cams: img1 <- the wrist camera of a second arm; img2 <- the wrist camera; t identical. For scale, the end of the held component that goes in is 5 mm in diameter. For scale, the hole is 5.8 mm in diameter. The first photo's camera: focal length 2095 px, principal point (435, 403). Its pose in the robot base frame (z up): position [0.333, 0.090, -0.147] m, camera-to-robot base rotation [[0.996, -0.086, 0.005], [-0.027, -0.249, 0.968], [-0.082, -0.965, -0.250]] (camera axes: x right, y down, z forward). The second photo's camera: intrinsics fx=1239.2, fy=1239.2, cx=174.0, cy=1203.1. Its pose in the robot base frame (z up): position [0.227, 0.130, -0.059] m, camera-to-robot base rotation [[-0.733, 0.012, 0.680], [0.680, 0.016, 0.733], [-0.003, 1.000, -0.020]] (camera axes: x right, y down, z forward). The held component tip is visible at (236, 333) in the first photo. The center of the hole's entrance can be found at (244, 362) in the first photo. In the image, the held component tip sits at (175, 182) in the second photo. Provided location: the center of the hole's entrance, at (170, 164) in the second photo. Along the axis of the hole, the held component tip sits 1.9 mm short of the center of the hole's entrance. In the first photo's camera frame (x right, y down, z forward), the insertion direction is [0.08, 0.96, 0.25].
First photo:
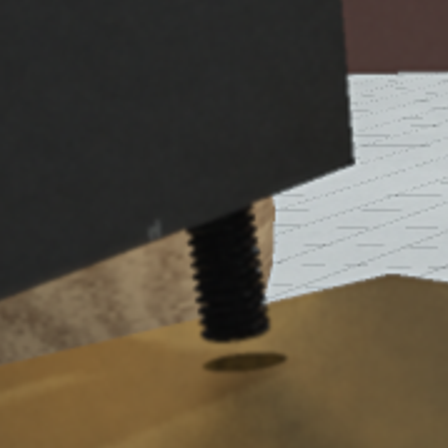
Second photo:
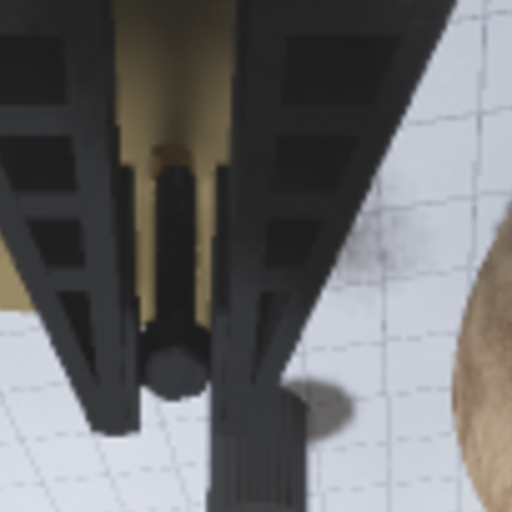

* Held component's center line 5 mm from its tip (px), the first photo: (226, 263)
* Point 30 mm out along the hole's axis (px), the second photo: (169, 426)
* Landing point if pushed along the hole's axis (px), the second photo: (176, 165)
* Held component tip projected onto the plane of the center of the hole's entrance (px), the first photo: (239, 360)
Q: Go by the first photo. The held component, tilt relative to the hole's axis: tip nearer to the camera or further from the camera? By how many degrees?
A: 2.1° further
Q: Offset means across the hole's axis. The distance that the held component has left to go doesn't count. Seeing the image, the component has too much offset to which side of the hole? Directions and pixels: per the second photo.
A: The right
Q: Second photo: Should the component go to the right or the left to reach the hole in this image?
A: The left
